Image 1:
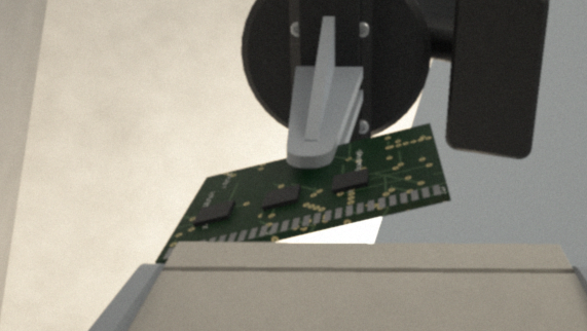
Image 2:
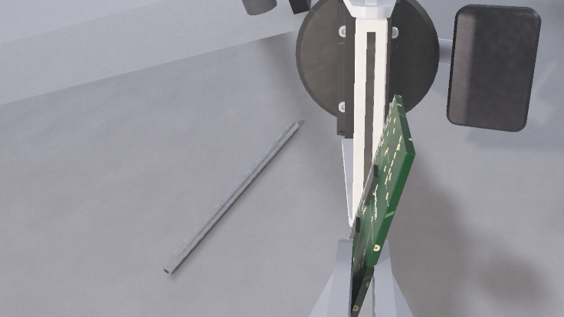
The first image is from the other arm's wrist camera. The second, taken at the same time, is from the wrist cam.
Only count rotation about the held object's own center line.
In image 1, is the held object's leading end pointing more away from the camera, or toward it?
toward
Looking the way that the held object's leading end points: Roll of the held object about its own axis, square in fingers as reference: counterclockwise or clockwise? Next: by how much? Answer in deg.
15° clockwise
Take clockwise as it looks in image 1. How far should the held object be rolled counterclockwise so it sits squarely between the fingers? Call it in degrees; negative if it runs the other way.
-15
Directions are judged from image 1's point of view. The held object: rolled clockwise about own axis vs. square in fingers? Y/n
no
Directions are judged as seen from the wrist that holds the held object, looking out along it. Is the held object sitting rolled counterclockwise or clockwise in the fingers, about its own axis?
clockwise
